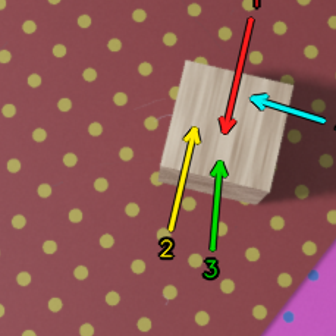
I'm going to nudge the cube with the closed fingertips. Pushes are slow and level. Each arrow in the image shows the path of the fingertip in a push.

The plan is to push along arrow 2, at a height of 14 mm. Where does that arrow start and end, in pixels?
From (170, 229) to (194, 129)

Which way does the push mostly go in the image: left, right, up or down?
up

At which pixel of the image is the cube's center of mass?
(222, 135)

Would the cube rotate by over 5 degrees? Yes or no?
Yes
